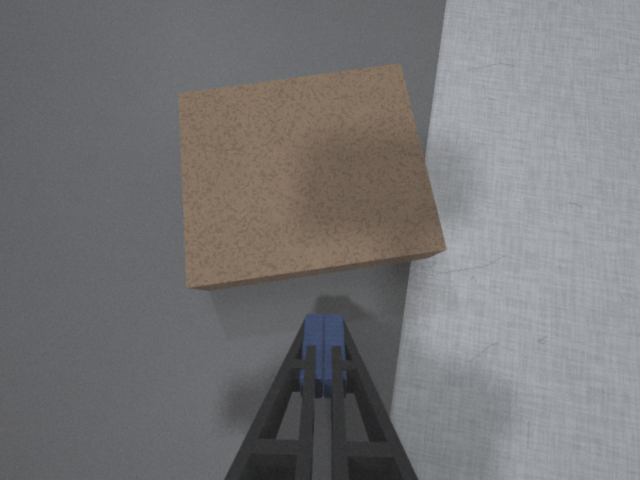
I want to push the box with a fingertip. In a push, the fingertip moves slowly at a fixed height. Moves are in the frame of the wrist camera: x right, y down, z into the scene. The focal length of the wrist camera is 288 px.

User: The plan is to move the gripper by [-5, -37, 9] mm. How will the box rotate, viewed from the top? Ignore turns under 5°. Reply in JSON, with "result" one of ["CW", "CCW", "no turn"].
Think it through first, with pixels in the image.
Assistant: The push goes from [324, 323] to [311, 227].
In the image, it goes mostly up.
The center of mass is at [304, 176]. Projected to the push's height, it's at [303, 171].
The push's line passes through the center of mass.
Pushing up, through the center of mass, slides it with almost no turn.
Answer: {"result": "no turn"}
